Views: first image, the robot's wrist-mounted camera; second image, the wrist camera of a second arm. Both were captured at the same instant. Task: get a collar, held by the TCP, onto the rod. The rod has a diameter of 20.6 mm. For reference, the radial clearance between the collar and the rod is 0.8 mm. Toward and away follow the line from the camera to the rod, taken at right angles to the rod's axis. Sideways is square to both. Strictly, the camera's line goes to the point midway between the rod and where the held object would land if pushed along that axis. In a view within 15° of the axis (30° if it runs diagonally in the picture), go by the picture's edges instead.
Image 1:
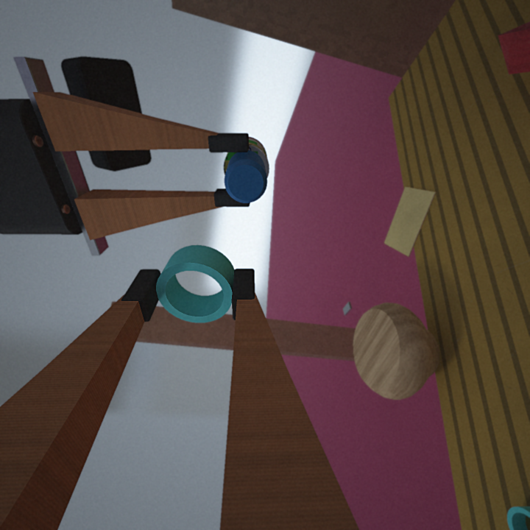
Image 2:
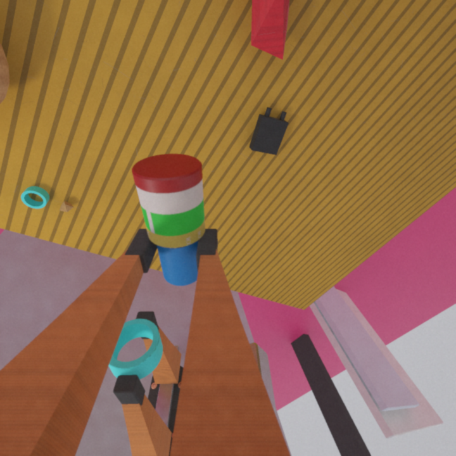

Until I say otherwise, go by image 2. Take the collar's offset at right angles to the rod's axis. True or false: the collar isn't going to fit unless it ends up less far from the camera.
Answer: False

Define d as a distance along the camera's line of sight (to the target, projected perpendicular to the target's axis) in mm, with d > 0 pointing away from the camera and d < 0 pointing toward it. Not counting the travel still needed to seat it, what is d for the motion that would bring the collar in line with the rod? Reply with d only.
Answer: 5

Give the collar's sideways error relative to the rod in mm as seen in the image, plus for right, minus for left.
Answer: -34 mm

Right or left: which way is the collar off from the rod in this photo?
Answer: It's off to the left.

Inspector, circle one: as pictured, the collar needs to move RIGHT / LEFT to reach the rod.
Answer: Right

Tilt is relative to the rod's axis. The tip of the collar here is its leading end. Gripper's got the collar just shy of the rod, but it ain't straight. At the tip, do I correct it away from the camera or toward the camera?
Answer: Toward

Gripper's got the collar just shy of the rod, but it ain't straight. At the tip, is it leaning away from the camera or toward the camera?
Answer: Away

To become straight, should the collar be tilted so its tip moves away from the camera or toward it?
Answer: It should be tilted so its tip moves toward the camera.
